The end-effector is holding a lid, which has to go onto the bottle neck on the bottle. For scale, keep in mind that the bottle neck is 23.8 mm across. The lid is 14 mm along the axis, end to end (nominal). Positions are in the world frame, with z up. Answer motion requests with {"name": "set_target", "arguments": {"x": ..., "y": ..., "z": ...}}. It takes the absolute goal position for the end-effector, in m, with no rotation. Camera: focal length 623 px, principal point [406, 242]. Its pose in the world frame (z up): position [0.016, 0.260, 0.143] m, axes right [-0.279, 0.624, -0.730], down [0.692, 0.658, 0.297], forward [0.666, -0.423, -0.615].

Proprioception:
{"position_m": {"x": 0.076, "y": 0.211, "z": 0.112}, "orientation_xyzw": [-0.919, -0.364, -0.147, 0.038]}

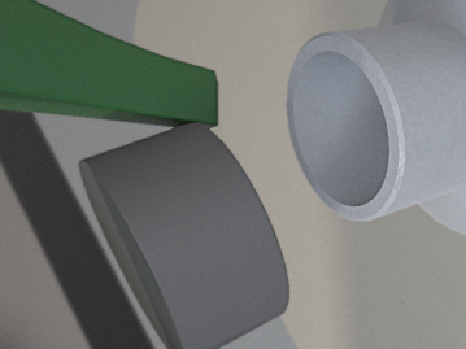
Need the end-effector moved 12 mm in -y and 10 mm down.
{"name": "set_target", "arguments": {"x": 0.076, "y": 0.199, "z": 0.102}}
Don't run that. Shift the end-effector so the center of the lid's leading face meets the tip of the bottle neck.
{"name": "set_target", "arguments": {"x": 0.062, "y": 0.214, "z": 0.101}}
